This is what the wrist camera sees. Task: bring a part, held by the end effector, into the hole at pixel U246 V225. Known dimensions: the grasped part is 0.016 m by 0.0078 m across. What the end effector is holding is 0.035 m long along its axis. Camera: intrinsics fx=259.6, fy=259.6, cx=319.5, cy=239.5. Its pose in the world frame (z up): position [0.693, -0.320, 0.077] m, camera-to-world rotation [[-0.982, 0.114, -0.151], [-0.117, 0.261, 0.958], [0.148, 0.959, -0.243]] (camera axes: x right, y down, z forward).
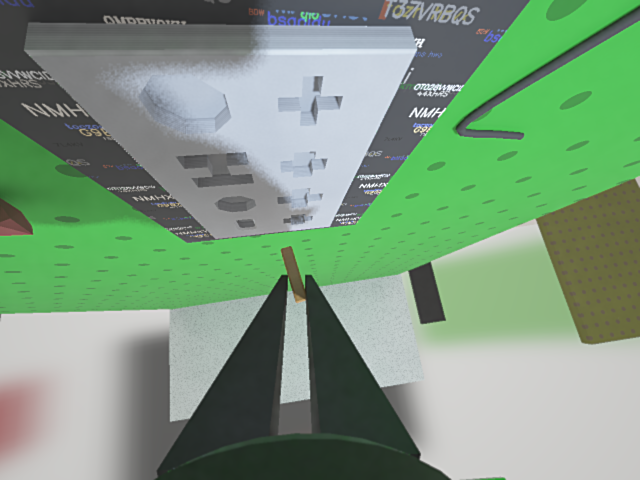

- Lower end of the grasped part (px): (286, 249)
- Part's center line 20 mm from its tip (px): (294, 278)
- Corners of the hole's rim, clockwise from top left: (235, 221), (252, 219), (255, 228), (240, 230)
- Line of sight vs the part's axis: 76.7°
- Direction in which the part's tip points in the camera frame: [-0.31, -0.92, 0.23]
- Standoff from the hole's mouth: 20 mm
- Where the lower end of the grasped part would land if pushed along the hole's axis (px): (282, 222)
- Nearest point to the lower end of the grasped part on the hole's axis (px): (248, 253)
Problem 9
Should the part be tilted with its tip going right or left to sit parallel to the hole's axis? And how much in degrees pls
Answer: 9.3° right
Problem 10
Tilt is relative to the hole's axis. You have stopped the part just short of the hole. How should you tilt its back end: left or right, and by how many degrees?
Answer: Left, 9.3°
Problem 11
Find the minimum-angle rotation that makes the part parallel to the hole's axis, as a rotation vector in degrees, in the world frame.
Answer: [-1, 9, 0]
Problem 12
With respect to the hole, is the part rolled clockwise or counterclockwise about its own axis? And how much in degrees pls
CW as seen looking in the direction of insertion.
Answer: 1.7° counterclockwise
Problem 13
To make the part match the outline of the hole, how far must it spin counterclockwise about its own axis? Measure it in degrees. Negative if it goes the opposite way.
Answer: -1.7
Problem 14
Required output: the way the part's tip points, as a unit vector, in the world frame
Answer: [0.16, 0.01, -0.99]
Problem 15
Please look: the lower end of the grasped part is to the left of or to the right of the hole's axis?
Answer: Right
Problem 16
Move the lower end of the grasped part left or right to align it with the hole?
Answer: Left
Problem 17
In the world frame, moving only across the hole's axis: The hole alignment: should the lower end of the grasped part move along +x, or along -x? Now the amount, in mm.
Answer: 24 mm +x
